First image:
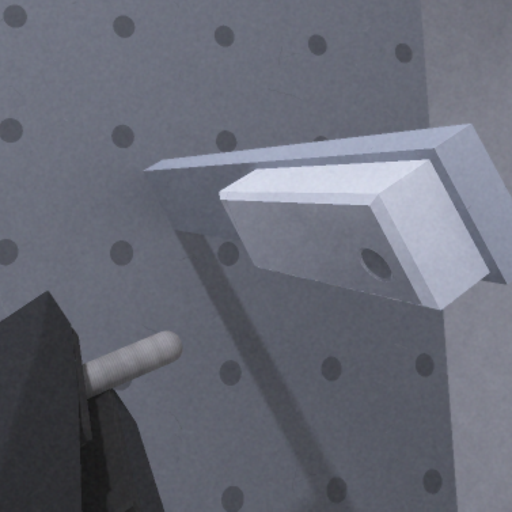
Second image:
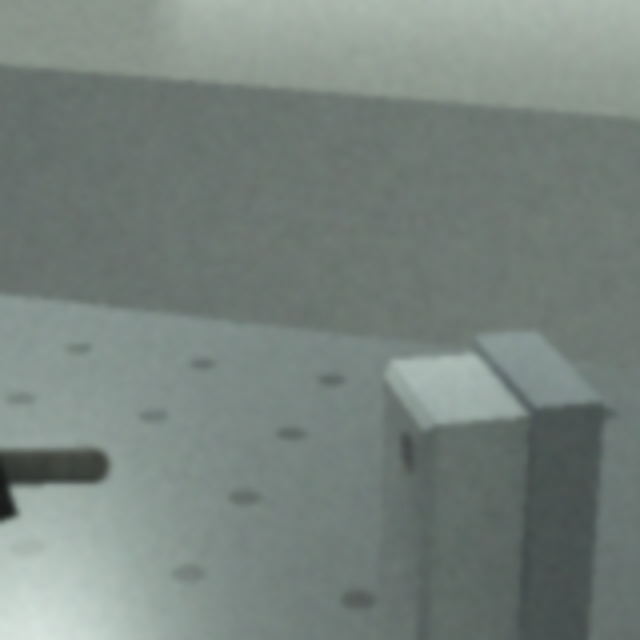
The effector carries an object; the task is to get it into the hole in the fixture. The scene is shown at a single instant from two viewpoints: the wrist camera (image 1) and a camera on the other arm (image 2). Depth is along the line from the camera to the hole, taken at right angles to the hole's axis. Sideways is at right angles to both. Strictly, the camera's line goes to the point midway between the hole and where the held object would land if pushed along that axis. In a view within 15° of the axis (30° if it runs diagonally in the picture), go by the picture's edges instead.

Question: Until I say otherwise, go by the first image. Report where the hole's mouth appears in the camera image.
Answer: [374, 264]
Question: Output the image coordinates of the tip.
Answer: [180, 341]
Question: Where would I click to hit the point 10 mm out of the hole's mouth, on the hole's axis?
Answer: [341, 288]
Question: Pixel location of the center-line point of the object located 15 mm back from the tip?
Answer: [112, 369]
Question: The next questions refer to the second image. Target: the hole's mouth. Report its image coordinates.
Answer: [407, 455]
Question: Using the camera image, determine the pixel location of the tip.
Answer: [109, 464]
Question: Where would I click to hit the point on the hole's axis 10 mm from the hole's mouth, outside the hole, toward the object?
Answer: [347, 460]
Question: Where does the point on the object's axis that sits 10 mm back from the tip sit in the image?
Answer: [46, 466]
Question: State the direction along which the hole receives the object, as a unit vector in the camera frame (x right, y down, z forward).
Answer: [0.96, -0.05, 0.26]
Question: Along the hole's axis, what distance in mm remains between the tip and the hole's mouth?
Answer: 47.0 mm
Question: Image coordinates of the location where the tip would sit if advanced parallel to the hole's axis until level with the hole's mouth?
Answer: [391, 438]
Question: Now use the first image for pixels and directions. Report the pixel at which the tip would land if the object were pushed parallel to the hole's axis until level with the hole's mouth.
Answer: [349, 226]
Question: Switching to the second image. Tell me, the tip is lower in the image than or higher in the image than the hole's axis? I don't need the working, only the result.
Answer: Higher
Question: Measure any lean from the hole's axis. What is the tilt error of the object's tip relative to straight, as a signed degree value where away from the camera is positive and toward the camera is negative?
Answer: -9°
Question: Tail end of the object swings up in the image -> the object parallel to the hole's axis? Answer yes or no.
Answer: No
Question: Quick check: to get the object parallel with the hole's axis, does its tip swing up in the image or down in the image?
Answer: Up
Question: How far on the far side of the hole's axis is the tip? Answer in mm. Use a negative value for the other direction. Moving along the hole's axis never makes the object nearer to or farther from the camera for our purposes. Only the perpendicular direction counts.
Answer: 8.9
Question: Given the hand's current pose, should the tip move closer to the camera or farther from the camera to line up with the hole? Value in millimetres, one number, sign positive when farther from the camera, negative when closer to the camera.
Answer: -8.9
